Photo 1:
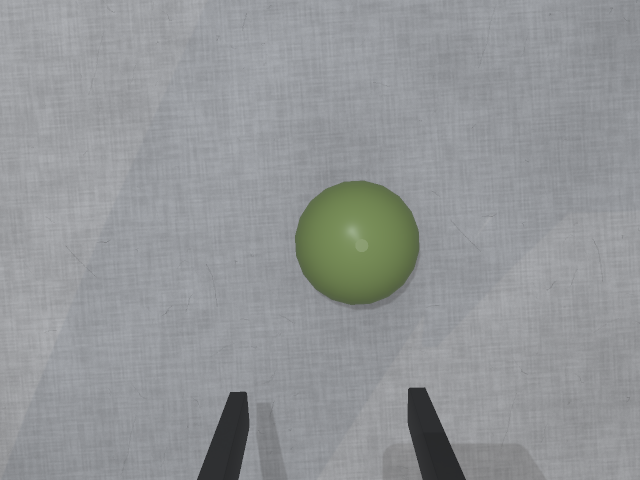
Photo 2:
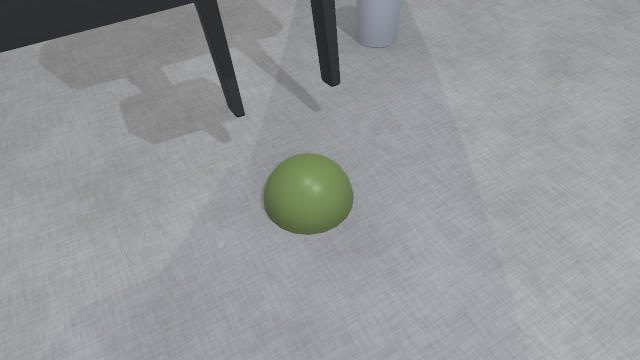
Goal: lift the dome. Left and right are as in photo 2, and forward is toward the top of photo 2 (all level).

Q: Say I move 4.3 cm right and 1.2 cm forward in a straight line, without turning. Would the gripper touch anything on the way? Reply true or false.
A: false
